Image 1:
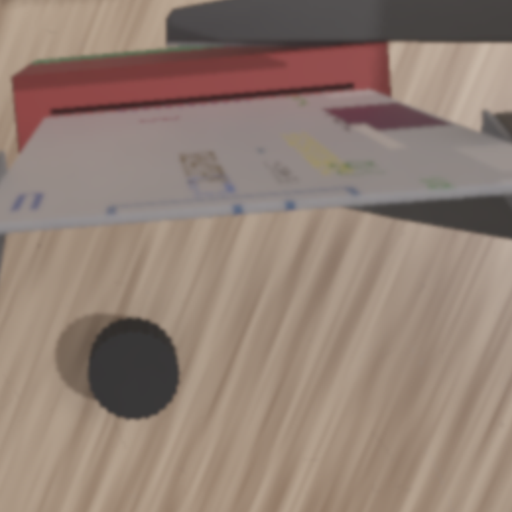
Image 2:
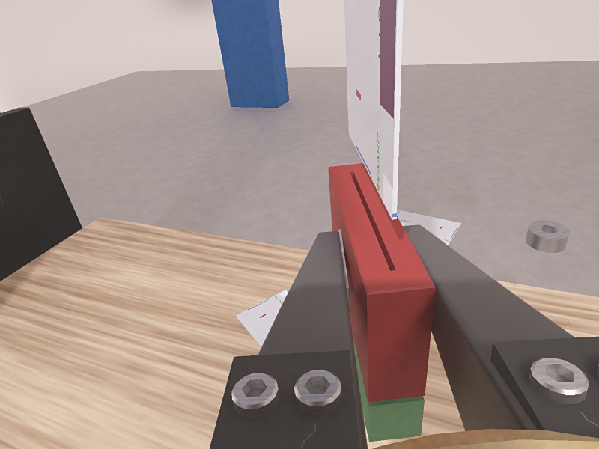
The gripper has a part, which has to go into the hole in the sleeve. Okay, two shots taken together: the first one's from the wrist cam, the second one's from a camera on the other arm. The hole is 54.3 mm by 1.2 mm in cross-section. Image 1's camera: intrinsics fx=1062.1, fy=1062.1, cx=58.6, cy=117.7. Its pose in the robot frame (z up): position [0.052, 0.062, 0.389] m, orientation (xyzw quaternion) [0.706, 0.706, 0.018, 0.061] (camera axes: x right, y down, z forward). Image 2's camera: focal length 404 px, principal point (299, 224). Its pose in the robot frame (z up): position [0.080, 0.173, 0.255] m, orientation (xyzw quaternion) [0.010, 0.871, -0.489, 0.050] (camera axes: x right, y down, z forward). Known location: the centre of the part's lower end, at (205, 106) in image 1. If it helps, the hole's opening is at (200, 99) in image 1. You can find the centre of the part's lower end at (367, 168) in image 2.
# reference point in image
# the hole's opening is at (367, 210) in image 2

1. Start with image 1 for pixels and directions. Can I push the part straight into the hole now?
Yes. It's lined up and straight, so guide it straight in.
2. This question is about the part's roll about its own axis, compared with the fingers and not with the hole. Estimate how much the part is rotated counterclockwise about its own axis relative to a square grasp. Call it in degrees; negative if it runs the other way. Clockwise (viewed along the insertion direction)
0
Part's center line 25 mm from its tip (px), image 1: (218, 124)
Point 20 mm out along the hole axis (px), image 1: (208, 111)
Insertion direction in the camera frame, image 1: [0.06, -0.11, 0.99]
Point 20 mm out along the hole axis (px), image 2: (367, 141)
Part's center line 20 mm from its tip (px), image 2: (366, 89)
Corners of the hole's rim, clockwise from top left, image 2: (350, 173), (353, 172), (394, 267), (389, 267)
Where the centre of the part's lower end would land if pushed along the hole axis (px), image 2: (367, 210)
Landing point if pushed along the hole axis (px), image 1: (200, 99)
